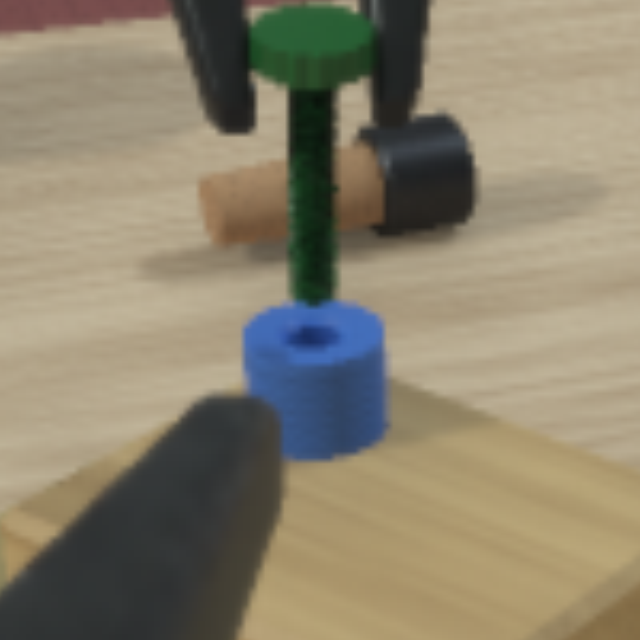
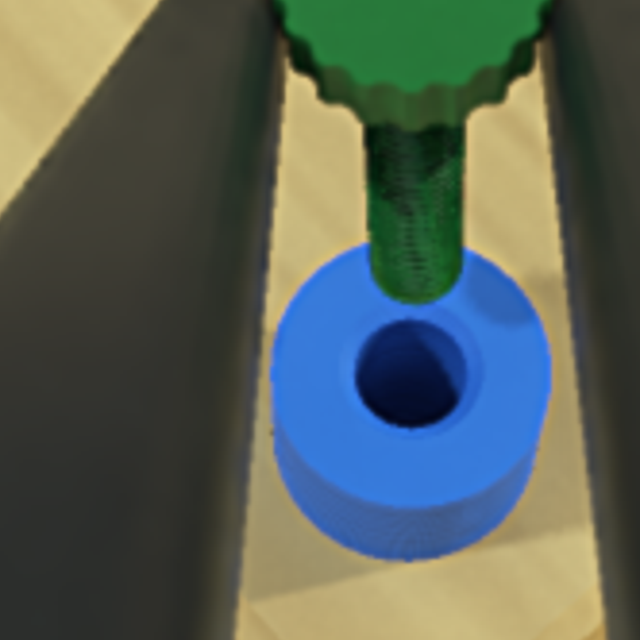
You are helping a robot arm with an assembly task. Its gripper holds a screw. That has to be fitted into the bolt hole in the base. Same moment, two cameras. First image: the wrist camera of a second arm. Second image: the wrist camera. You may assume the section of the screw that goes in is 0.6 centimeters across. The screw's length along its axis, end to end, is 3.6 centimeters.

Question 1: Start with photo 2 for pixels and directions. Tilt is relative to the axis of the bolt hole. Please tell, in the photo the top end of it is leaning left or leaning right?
left
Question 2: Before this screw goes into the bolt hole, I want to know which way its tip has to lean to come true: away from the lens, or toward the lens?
Away from the lens
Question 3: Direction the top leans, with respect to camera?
Away from the camera.
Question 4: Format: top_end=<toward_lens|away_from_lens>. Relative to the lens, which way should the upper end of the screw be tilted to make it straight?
top_end=toward_lens
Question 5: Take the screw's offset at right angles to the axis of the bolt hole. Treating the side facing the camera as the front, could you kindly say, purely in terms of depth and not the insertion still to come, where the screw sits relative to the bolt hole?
Behind it
